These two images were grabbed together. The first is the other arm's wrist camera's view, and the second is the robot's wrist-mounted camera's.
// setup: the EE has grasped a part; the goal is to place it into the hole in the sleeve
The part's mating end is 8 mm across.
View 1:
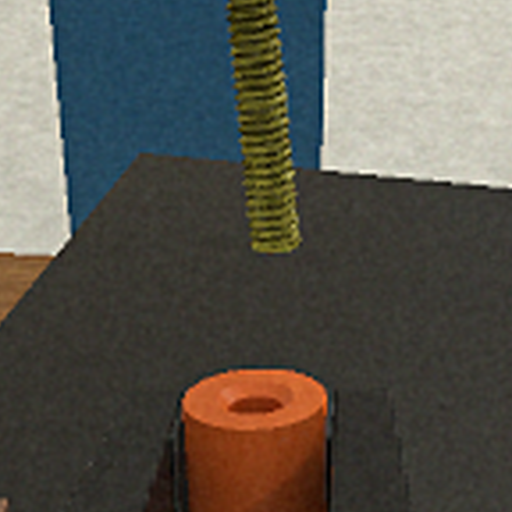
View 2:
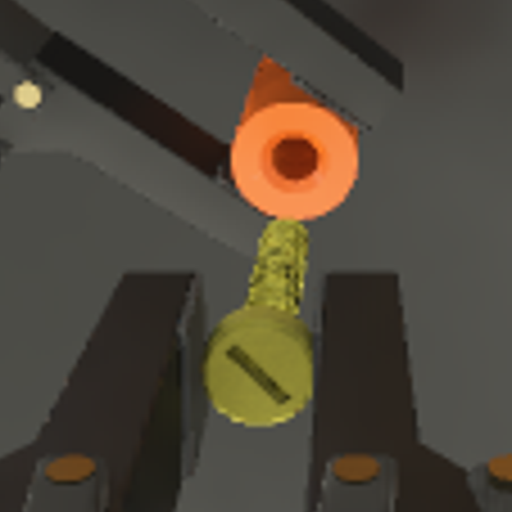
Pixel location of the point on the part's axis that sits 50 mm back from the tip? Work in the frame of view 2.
(261, 357)

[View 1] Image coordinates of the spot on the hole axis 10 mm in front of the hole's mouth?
(252, 339)

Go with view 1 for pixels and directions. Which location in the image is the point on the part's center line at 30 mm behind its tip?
(256, 53)

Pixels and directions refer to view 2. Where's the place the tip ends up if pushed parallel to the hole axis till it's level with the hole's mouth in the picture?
(294, 186)

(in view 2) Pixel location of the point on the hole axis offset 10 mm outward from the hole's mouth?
(290, 181)

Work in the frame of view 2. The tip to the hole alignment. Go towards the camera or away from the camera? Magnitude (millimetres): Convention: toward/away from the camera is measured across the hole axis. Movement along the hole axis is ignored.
Towards, 4.7 mm

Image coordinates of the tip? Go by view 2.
(286, 238)

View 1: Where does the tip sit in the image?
(275, 245)

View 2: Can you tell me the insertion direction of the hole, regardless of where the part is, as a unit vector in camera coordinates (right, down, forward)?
[-0.04, -0.35, 0.94]

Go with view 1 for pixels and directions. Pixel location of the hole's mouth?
(255, 397)

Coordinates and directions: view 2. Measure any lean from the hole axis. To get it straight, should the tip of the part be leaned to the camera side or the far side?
Lean it 4° to the camera side.

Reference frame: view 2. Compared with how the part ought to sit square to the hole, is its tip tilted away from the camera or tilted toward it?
Away from the camera

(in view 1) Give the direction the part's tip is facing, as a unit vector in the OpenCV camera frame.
[0.07, 0.94, 0.35]

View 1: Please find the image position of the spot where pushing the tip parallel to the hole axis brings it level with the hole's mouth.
(280, 389)

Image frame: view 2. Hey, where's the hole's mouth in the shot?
(294, 162)

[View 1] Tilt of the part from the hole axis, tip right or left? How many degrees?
Right, 4°

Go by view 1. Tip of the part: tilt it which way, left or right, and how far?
4° to the left
